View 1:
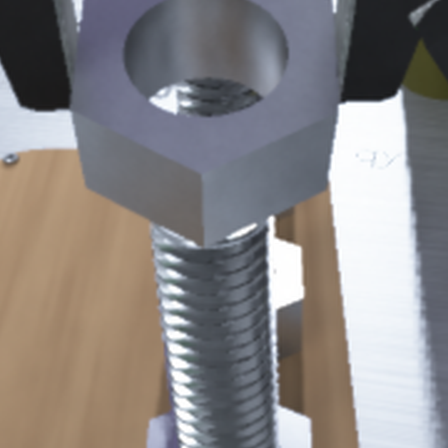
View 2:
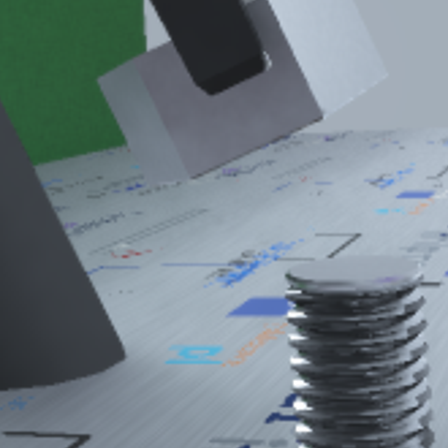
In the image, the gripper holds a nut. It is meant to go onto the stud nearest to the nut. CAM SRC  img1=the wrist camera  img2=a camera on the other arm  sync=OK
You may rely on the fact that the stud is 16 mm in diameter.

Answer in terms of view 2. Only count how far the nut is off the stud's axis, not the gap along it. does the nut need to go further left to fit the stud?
no

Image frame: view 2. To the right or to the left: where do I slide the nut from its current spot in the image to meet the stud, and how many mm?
To the right, 8.5 mm

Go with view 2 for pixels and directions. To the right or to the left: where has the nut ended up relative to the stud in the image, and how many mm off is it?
To the left, 8.5 mm

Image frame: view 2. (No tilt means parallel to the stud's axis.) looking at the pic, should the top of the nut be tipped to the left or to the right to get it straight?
right

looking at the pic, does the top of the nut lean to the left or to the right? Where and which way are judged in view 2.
left

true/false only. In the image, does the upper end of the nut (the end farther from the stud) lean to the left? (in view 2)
true

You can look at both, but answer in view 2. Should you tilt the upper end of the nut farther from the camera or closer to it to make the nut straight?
farther

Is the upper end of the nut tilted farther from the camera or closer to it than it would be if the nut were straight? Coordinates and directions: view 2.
closer

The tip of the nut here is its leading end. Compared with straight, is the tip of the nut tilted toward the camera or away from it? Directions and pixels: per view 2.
The tip is tilted 2° away from the camera.
